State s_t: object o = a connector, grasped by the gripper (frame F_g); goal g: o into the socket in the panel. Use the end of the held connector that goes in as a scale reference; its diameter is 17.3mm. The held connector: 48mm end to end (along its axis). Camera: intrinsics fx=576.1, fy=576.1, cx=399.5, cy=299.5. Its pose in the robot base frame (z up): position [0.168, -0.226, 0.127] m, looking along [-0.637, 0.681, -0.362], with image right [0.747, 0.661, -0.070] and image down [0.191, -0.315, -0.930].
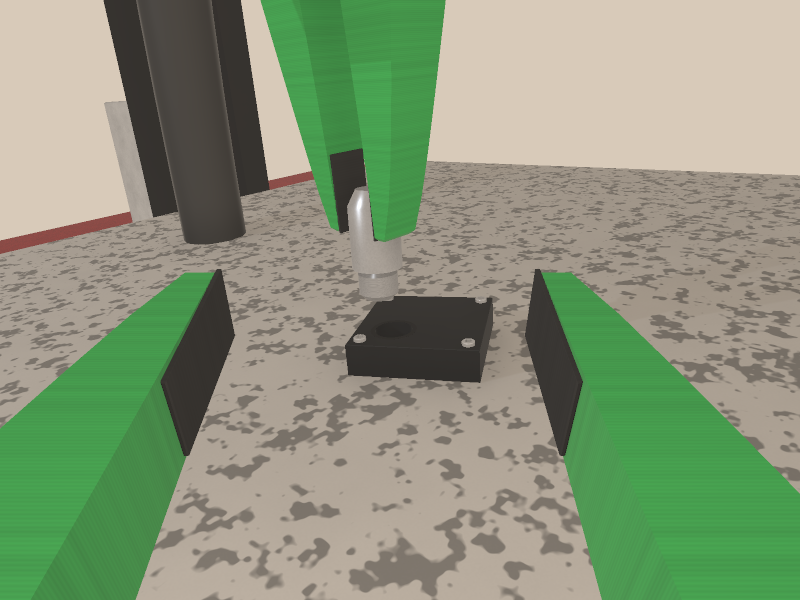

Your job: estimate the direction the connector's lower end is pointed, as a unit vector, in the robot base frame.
[0.01, -0.04, -1.00]

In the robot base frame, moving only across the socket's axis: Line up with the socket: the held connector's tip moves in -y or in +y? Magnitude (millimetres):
+y, 11.0 mm

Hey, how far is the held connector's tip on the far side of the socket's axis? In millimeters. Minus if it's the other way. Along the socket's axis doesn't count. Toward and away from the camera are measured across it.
-10.4

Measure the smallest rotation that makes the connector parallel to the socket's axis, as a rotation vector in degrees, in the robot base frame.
[2, 0, 0]

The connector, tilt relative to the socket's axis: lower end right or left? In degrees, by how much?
Left, 1°

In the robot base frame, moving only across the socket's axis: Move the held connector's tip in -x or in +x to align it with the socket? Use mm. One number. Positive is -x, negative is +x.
+3.6

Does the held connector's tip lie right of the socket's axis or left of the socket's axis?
Left
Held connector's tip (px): (379, 296)
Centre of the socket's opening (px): (393, 329)
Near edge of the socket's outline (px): (394, 337)
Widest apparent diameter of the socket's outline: 37 px
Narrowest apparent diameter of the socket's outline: 15 px
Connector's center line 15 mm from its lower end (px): (377, 264)
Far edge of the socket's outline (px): (392, 322)
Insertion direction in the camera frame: [0.07, 0.93, 0.36]
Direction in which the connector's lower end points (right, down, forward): [0.05, 0.94, 0.33]
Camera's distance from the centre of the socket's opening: 27.3 cm
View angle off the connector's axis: 71°
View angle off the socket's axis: 66°
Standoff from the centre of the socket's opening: 21.0 mm
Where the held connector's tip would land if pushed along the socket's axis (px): (383, 339)
